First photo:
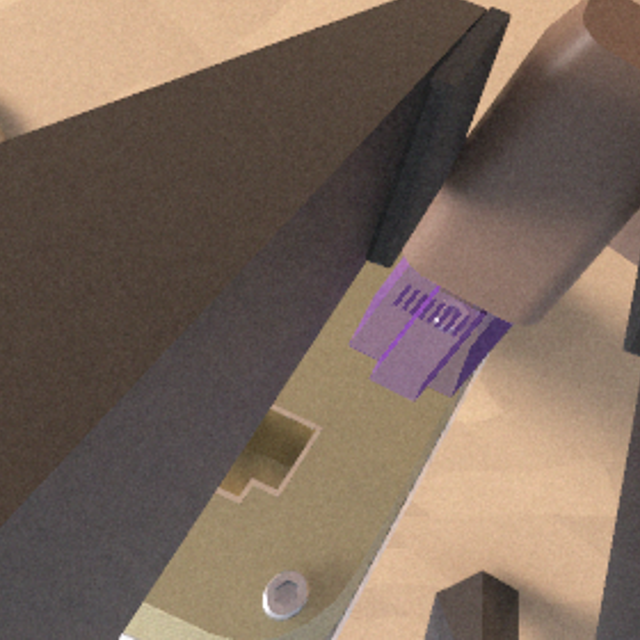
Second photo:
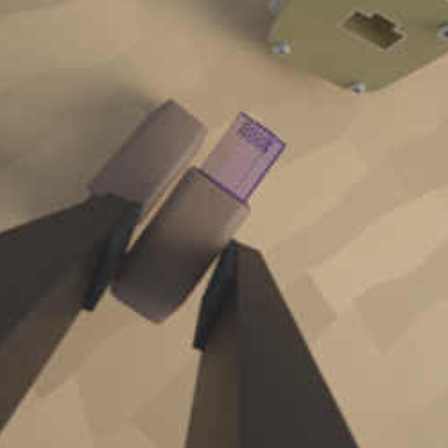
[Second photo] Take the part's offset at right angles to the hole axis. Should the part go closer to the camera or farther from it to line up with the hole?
Farther
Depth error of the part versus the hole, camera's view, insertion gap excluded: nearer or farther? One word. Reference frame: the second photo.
nearer
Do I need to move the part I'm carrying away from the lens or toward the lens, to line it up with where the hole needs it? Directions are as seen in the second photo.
I need to move it away from the lens.
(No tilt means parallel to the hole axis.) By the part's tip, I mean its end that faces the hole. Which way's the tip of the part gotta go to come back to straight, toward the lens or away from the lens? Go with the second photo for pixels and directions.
Away
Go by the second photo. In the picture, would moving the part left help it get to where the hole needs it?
No
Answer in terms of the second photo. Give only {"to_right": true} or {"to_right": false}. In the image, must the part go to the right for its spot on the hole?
{"to_right": true}
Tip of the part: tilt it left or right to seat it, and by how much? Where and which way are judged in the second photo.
Left by 16°
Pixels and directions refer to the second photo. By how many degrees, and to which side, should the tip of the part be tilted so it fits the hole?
16° to the left
